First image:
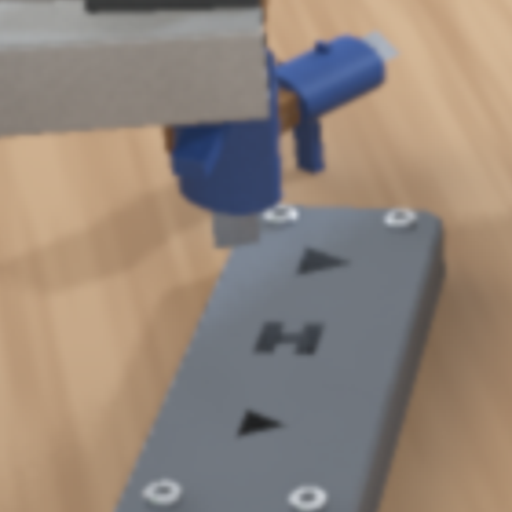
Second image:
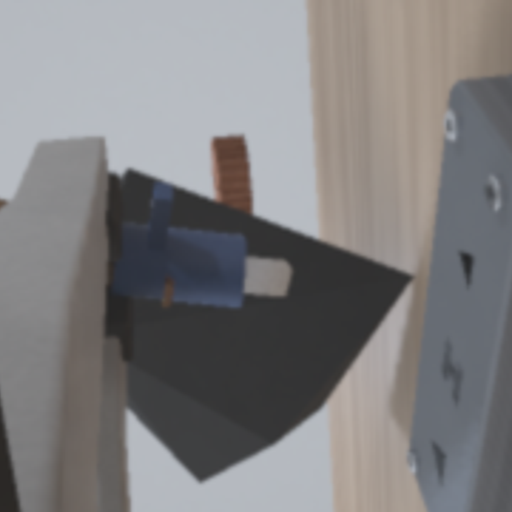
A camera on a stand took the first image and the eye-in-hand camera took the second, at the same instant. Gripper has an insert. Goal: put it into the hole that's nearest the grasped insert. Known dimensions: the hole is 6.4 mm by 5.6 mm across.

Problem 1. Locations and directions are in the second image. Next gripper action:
Swing the insert's back end 12° toward the bottom of the picture and 3° to the far side, pivoting on its tip. Roll it 6° counterclockwise, as seen from its back end. Move the insert 1.1 mm toward the bottom of the picture and 0.6 mm to the far side. Then push it straight in.
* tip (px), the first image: [233, 238]
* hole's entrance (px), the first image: [256, 423]
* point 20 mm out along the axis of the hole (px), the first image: [238, 274]
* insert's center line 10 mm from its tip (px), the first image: [228, 165]
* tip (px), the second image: [287, 275]
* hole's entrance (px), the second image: [467, 265]
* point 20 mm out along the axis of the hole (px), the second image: [324, 280]
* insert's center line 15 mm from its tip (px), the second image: [180, 264]
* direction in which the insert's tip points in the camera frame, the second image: [0.99, 0.11, 0.05]
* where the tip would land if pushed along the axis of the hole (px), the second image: [467, 257]
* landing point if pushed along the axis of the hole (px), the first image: [257, 429]
